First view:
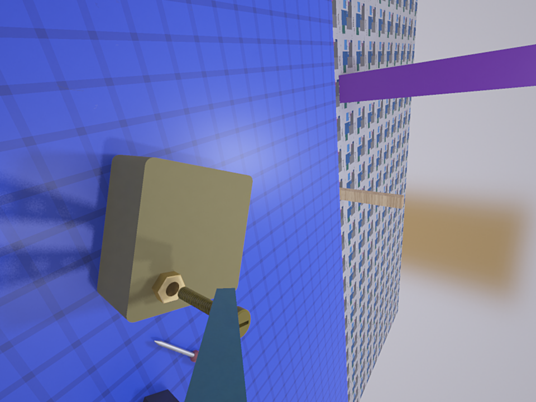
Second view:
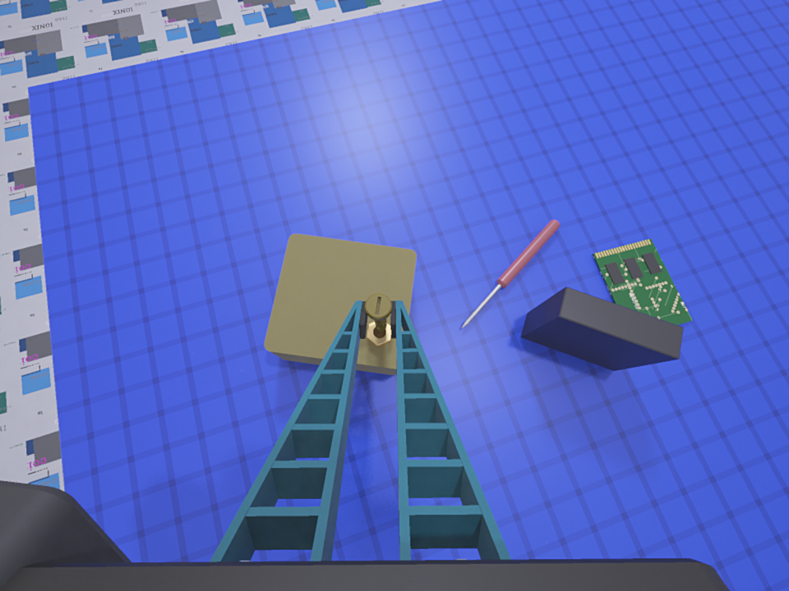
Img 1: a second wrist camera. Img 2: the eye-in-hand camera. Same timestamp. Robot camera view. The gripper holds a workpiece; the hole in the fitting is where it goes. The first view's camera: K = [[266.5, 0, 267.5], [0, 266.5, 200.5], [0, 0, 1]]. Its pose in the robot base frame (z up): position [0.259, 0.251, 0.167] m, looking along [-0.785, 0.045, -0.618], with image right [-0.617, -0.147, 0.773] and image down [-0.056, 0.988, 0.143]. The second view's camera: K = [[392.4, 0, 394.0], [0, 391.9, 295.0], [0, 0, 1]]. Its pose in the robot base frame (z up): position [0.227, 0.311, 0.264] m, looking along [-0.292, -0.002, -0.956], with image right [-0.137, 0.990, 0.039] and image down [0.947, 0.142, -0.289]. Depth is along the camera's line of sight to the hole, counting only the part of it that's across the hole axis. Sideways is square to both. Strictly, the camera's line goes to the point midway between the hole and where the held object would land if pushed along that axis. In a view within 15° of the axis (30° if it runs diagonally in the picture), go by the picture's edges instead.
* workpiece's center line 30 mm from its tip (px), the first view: [225, 316]
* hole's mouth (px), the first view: [172, 289]
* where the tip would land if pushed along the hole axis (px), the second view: [381, 327]
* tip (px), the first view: [182, 292]
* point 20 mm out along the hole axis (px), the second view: [379, 323]
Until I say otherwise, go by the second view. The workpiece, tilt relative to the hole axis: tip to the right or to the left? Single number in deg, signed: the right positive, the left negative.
2
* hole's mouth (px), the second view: [379, 331]
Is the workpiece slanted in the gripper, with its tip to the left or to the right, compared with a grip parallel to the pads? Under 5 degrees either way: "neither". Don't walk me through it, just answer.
neither
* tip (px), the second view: [381, 325]
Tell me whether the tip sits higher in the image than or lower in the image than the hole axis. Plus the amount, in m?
higher, 0.002 m
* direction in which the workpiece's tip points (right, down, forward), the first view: [-0.78, -0.10, 0.62]
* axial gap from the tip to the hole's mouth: 0.005 m
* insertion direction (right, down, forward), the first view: [-0.77, -0.14, 0.62]
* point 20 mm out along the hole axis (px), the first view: [198, 305]
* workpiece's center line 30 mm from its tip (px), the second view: [379, 310]
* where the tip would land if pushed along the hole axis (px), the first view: [177, 289]
